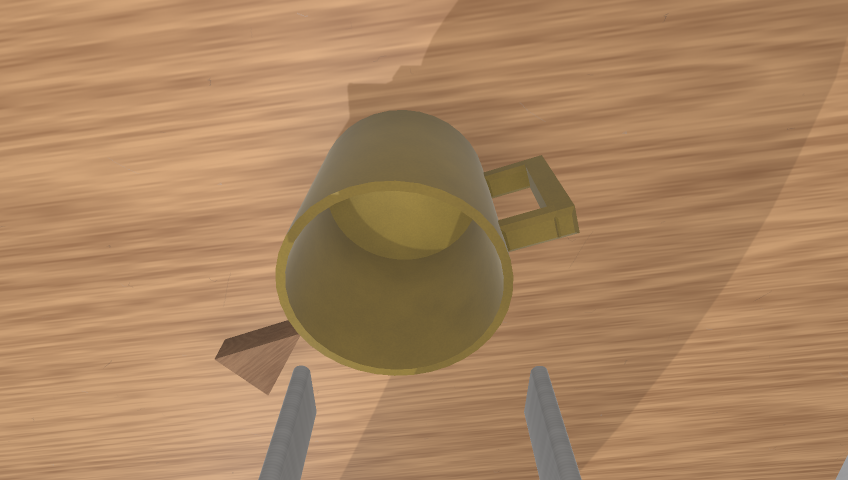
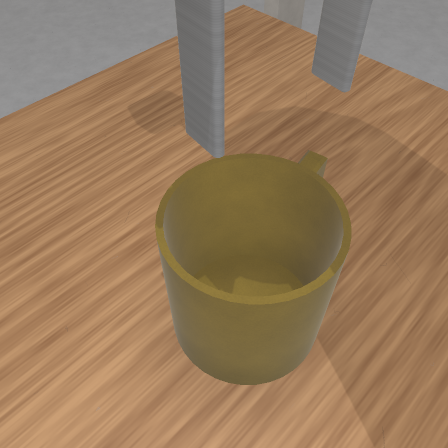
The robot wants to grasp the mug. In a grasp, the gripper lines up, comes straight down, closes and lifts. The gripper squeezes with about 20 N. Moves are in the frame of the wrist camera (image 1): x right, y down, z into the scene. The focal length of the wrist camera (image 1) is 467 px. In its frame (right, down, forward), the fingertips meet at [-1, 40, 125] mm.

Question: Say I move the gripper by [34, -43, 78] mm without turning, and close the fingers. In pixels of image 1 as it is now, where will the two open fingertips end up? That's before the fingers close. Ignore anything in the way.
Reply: [435, 233] and [566, 233]

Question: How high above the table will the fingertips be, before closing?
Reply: 50 mm

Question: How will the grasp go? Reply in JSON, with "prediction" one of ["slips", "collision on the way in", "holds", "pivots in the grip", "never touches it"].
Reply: {"prediction": "holds"}

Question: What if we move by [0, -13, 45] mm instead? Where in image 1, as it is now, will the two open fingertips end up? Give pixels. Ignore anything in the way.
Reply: [343, 314] and [499, 315]

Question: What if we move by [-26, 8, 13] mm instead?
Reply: [235, 404] and [428, 404]

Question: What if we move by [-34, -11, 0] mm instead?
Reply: [188, 349] and [401, 349]

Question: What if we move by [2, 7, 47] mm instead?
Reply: [350, 368] and [504, 369]
